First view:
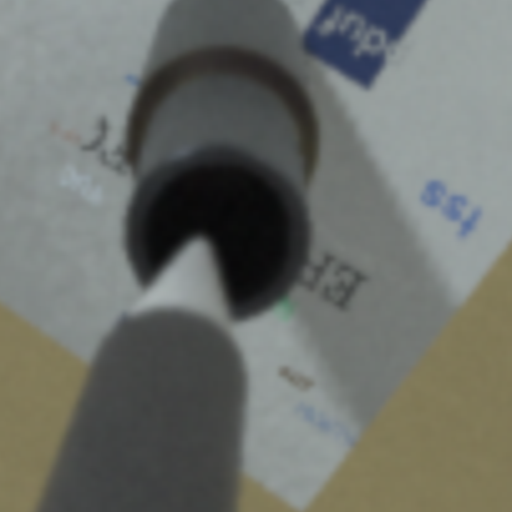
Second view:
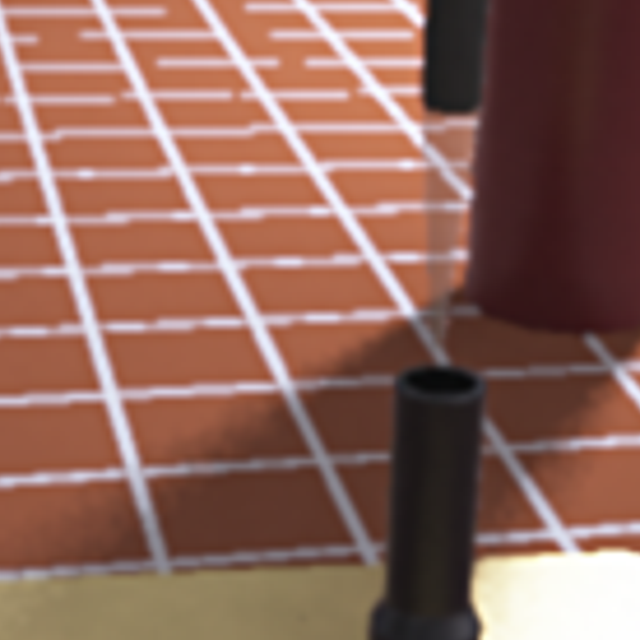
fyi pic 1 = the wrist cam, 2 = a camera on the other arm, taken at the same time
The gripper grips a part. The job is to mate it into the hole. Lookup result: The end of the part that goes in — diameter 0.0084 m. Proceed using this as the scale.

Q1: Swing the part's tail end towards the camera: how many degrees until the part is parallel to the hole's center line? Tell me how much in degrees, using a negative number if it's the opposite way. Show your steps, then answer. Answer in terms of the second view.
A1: If it were straight, the part would be seen about 68° from end-on
It's seen about 70° from end-on
Its tail end leans 70 - 68 = 2° further from the camera, so its tip points nearer to the camera
=> +2

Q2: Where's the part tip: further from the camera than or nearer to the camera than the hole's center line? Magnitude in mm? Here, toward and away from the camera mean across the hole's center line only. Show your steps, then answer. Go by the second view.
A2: The second view: tip at [436, 348], hole at [441, 381]
The first view: tip at [198, 250], hole at [217, 235]
Let g be the gap along the axis, d the offset away from the second view's camera, and s the offset to the right in the second view
s ≈ -1.0 mm
In the second view it looks 4.9 mm out along the axis: 0.92 g + 0.39 d = 4.9
In the first view it looks 1.2 mm out along the axis: 0.22 g - 0.68 d - 0.7 s = 1.2
Solving: g = 5.0 mm, d = 0.9 mm
=> 0.9 mm further
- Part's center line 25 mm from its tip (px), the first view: [180, 330]
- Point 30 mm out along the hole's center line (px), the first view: [212, 339]
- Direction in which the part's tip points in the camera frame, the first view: [0.03, -0.11, 0.99]
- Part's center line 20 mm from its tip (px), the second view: [443, 220]
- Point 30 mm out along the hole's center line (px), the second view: [453, 190]
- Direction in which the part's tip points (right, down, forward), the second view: [-0.05, 0.89, 0.46]
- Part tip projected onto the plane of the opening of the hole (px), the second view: [434, 378]
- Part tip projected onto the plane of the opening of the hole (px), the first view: [200, 236]

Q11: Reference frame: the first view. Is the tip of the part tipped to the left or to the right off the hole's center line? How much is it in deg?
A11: 1 degree right
